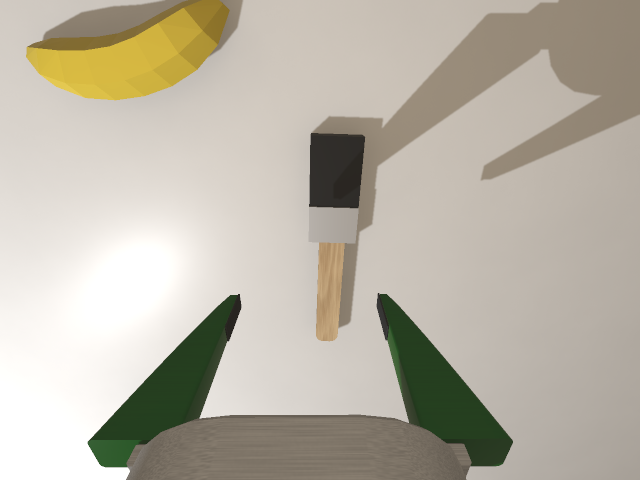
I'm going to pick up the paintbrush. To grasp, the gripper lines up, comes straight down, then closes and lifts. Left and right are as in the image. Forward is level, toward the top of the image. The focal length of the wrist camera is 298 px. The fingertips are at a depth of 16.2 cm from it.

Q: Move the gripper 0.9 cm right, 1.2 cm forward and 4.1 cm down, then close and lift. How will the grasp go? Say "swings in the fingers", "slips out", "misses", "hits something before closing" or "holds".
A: misses

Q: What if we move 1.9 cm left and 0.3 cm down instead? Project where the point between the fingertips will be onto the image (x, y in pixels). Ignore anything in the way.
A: [274, 296]

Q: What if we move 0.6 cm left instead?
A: [297, 300]
